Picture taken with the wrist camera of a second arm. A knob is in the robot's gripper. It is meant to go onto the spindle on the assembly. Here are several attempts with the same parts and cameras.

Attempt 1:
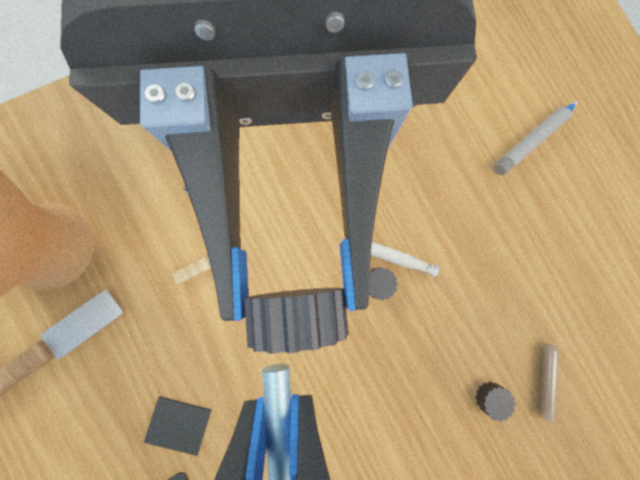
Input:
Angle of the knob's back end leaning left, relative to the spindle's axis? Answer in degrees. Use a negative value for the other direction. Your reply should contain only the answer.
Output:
0
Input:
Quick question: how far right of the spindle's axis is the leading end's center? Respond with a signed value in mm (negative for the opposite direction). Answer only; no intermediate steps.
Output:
7
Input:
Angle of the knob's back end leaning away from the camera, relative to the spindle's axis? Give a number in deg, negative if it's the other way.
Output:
0
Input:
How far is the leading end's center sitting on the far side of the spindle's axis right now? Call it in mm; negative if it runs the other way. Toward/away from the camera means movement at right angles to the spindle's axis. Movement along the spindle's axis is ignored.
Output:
1

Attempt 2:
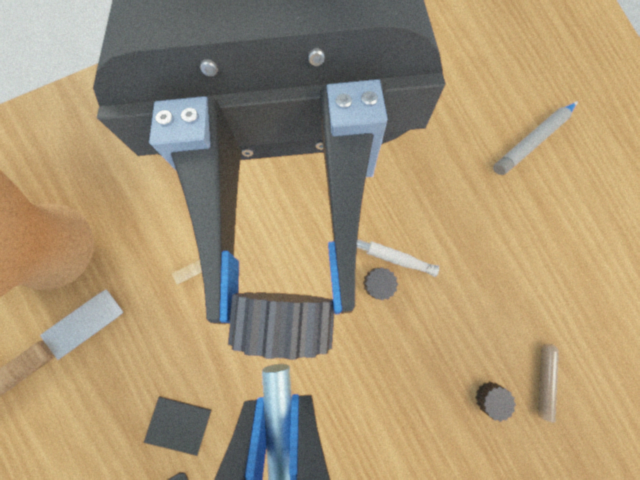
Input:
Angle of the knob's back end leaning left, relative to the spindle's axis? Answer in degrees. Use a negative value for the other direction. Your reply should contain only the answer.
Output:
-9
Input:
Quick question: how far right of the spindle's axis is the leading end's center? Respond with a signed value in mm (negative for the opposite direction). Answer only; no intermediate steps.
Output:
2

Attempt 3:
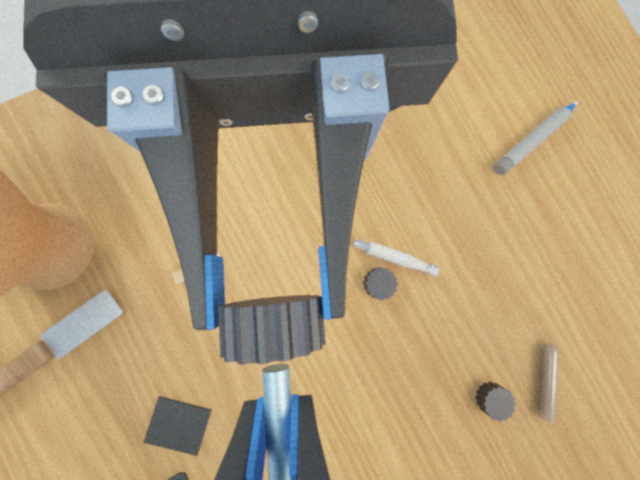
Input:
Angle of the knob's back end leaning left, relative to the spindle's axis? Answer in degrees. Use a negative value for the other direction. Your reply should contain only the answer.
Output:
0
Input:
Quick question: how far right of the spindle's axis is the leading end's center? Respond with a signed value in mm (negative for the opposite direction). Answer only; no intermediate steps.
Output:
0
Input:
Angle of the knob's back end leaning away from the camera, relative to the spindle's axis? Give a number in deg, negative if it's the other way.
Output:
0
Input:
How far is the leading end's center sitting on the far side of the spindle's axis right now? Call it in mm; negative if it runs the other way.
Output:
0

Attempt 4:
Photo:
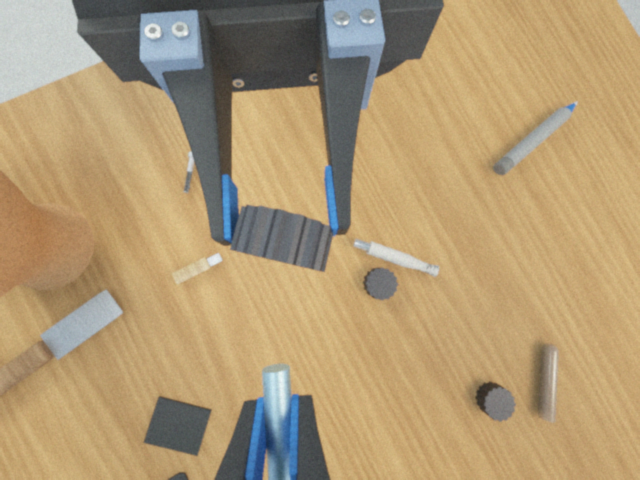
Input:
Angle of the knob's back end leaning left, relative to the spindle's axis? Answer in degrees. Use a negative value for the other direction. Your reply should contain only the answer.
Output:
-18
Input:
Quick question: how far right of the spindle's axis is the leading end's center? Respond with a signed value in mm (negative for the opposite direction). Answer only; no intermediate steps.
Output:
3
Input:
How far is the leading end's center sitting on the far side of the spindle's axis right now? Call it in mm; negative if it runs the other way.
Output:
3

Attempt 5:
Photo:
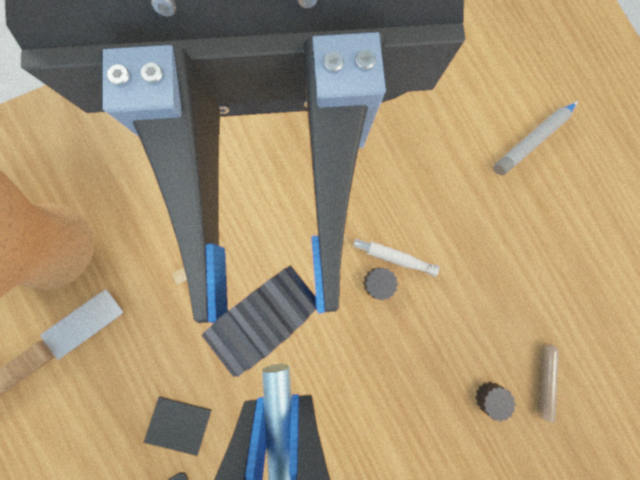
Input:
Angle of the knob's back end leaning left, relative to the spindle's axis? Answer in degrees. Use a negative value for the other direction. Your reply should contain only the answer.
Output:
34
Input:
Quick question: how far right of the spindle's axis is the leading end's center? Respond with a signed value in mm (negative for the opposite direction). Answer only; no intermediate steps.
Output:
1
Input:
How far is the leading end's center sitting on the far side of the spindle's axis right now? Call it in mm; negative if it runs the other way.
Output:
-5

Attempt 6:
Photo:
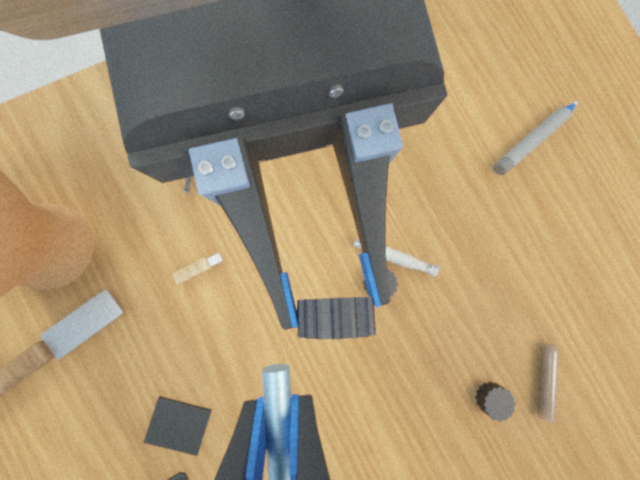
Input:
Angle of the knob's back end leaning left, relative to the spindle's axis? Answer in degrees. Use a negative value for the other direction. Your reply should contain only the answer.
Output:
-3
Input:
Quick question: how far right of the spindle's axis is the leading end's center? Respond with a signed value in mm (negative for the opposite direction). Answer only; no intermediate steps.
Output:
21
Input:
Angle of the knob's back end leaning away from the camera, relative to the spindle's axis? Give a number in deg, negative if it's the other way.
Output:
7
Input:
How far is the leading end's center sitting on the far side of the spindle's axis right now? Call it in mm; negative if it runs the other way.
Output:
26
